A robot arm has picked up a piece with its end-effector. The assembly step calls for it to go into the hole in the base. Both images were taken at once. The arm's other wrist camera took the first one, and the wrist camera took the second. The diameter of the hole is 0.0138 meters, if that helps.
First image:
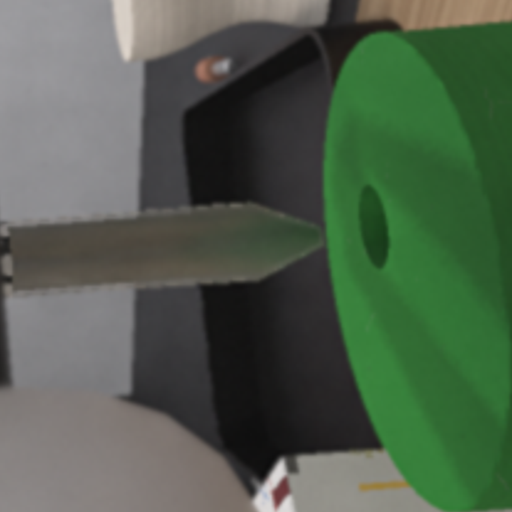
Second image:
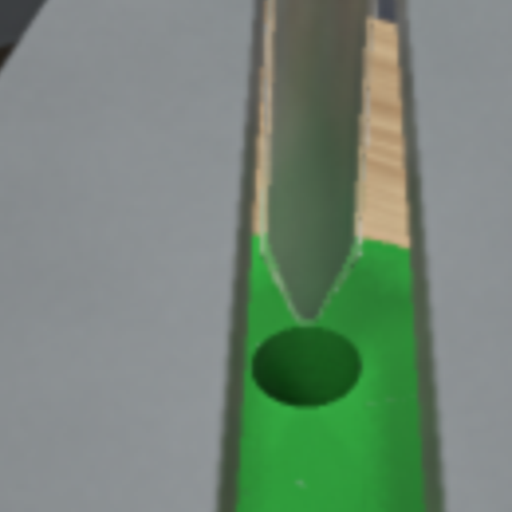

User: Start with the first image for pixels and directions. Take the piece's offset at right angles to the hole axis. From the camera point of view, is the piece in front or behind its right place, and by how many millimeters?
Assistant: In front, 1.7 mm
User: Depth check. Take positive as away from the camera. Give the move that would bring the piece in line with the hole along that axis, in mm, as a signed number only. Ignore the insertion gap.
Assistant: +1.7
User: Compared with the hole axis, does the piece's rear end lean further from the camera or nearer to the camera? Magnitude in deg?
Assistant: 4 deg nearer
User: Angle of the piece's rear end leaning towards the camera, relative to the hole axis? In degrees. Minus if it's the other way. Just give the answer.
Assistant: 4
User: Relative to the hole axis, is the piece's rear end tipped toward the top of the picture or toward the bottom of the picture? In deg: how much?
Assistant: 1 deg up
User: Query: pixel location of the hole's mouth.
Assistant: (373, 226)
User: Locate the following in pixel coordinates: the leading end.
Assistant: (321, 236)
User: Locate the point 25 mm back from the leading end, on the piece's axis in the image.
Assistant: (167, 247)
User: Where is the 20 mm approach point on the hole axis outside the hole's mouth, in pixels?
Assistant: (249, 237)
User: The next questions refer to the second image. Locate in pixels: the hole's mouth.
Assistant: (306, 365)
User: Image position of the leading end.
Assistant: (306, 316)
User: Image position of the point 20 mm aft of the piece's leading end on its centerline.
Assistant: (313, 182)
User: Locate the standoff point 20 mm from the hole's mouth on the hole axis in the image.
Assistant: (305, 230)
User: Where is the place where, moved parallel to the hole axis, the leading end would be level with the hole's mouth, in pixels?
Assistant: (306, 377)
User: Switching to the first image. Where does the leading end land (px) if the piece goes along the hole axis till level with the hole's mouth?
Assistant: (377, 231)
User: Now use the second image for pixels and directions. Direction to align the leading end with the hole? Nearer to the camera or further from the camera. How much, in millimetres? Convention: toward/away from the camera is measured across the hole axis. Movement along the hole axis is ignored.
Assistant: 1.9 mm further
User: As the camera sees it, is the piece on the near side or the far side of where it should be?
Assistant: the near side
